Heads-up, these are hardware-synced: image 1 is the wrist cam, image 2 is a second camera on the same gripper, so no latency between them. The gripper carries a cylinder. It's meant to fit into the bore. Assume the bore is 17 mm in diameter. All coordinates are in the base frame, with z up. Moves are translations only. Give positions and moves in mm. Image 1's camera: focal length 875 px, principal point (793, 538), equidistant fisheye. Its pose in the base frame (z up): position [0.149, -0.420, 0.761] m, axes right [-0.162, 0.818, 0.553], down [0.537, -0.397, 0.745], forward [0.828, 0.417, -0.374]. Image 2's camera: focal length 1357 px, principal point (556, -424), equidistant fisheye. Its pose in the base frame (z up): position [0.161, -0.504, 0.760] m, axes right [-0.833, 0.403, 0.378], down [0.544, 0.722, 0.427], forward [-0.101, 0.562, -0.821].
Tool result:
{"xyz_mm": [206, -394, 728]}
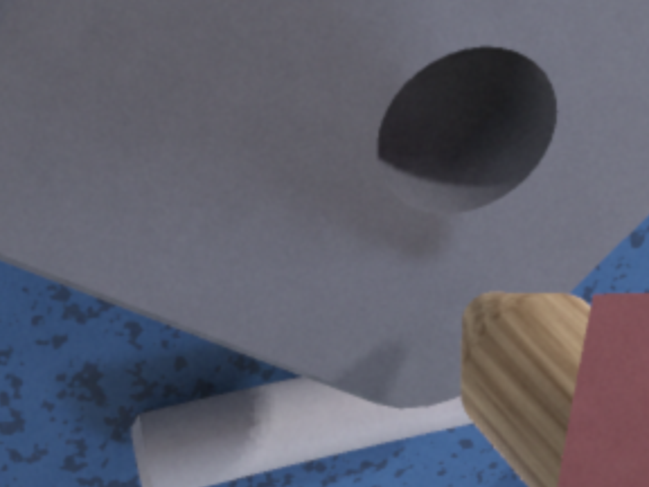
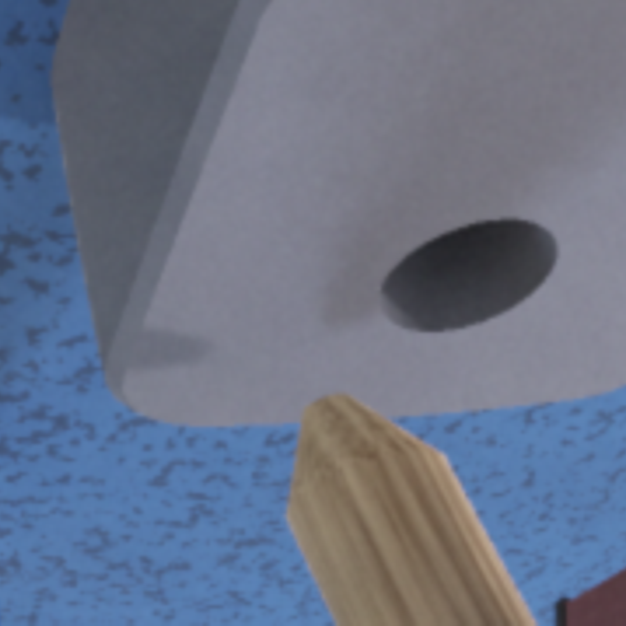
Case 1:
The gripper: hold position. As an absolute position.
[206, -394, 728]
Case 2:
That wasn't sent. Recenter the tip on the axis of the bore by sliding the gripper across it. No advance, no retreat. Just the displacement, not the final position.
[-16, 2, 0]
